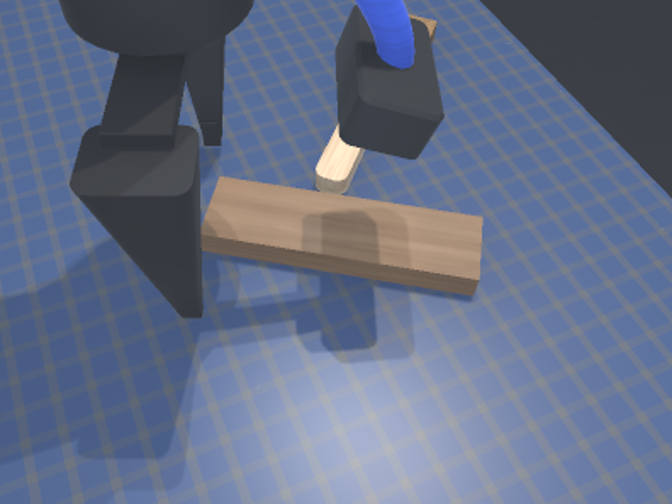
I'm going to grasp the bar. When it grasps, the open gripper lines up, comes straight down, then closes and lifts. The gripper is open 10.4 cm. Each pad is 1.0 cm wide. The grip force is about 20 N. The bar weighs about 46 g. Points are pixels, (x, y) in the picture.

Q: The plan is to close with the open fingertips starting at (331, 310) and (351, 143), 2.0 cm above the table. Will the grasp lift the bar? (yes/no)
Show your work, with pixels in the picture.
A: Way in: clear.
Between the pads: nothing. They close 0.6 cm short of it.
Answer: no
